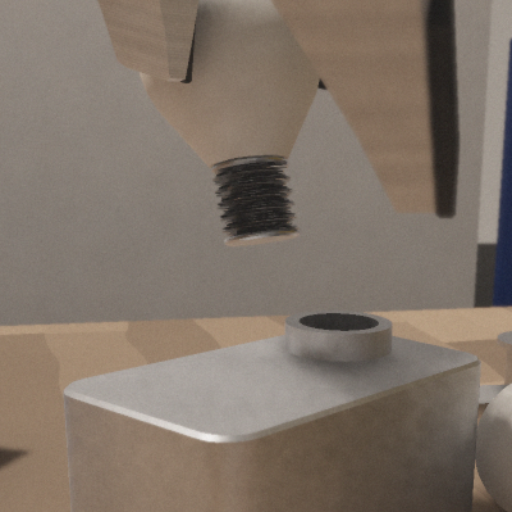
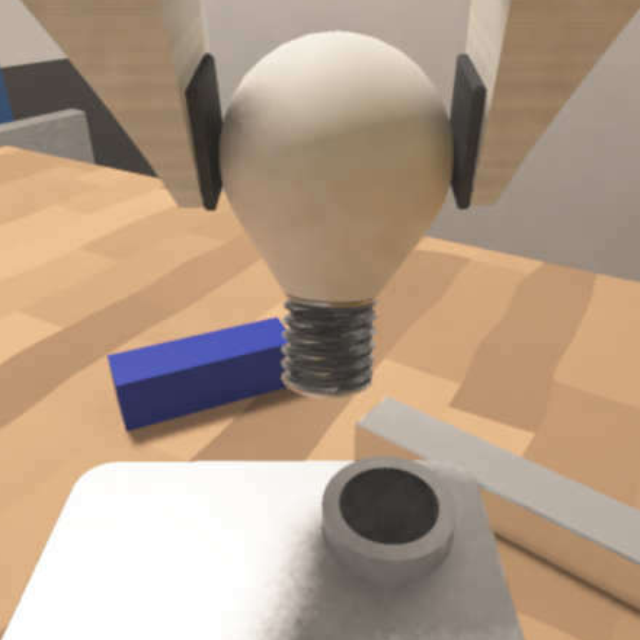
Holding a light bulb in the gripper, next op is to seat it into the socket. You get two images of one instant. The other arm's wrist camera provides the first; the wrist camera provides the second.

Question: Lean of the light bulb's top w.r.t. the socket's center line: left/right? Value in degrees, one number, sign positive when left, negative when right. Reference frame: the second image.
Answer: -1
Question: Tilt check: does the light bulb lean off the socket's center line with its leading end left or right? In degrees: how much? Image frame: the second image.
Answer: 1° left
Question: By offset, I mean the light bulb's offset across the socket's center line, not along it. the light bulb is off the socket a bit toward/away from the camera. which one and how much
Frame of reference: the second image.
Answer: away, 11.9 mm
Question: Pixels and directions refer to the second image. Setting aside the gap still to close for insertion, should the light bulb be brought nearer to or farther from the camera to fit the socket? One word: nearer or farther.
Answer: nearer
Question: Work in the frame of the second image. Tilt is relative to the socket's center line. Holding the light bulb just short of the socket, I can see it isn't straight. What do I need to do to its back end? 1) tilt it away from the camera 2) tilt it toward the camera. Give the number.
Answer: 2
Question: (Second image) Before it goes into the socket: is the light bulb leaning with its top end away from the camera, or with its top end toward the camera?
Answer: away
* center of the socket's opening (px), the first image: (339, 321)
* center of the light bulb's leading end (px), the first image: (262, 240)
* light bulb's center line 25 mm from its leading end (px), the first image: (242, 125)
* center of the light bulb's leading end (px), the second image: (327, 381)
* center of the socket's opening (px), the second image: (388, 503)
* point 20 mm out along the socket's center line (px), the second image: (396, 417)
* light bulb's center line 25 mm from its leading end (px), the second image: (332, 244)
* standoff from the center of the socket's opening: 17.6 mm
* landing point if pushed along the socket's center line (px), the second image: (326, 453)
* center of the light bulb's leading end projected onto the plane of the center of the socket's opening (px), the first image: (263, 319)
